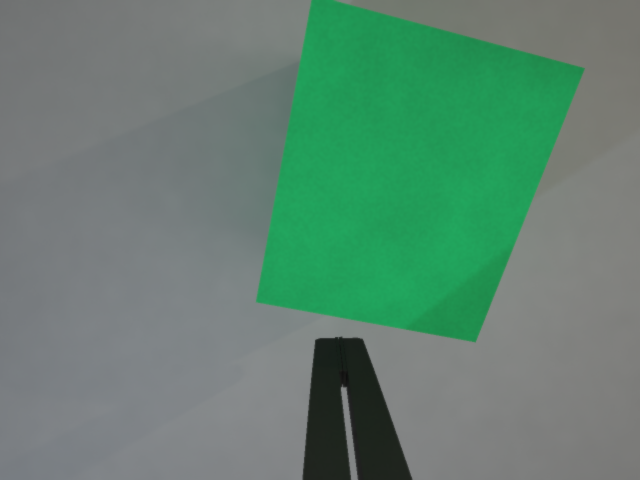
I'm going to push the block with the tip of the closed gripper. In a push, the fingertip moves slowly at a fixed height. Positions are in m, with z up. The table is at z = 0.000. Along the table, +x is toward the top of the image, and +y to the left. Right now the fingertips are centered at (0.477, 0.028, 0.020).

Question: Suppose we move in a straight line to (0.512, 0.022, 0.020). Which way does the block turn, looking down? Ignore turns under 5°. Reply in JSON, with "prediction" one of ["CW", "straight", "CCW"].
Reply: {"prediction": "straight"}
